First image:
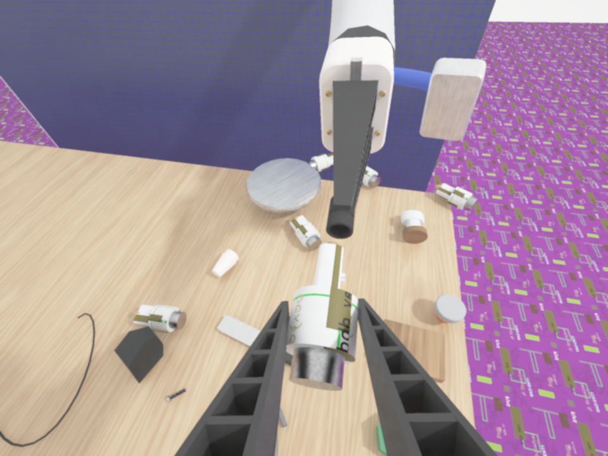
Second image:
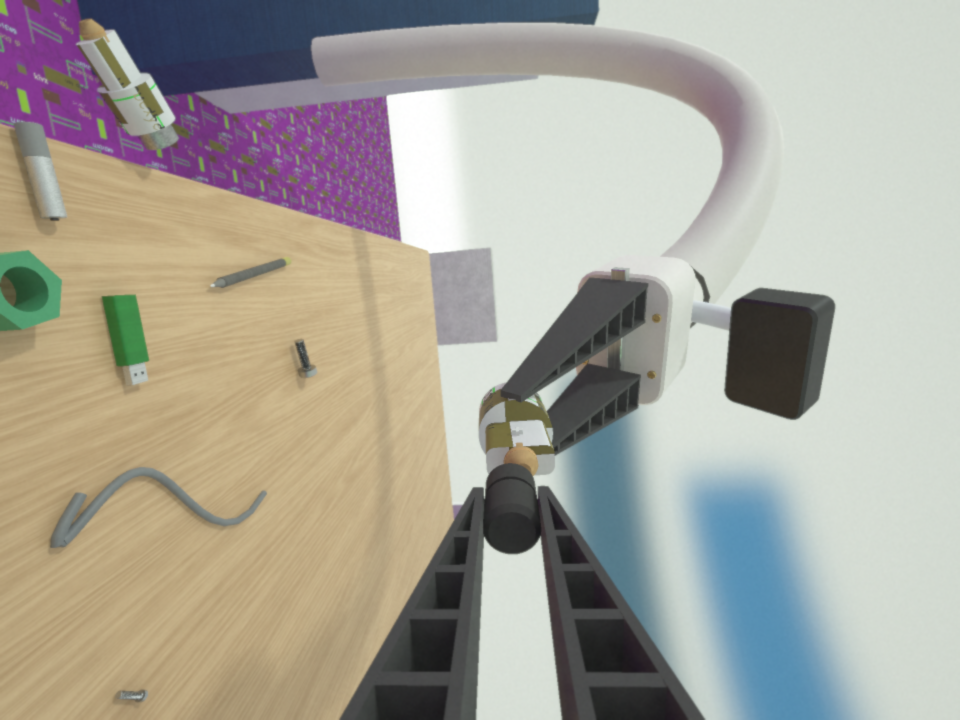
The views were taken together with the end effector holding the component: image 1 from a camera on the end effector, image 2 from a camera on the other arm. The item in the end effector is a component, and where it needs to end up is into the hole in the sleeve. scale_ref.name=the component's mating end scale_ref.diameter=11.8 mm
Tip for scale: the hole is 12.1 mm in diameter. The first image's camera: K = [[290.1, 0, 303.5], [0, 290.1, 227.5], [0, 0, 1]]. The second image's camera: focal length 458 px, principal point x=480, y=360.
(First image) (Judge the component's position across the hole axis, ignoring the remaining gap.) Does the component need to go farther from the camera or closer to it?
Farther from the camera, by 4.0 mm.

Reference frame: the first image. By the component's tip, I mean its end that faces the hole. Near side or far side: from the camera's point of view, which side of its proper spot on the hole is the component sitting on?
Near side

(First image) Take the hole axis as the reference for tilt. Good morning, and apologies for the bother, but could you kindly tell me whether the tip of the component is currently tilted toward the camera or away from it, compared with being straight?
Toward

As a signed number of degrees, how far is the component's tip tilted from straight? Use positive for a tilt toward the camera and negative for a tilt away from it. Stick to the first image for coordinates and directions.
+2°

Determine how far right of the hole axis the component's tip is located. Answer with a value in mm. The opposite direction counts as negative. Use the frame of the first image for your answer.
-2.5

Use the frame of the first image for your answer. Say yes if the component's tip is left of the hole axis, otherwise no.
yes
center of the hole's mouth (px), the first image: x=339, y=231
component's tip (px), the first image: x=332, y=244
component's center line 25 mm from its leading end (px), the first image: x=327, y=288
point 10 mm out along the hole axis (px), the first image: x=337, y=245
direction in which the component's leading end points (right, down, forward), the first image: [0.16, -0.80, 0.58]
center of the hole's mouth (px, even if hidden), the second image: x=510, y=485
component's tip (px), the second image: x=522, y=471
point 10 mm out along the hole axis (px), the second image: x=509, y=469
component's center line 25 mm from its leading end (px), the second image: x=516, y=440
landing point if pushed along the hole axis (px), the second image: x=524, y=491
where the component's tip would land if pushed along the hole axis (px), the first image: x=335, y=226
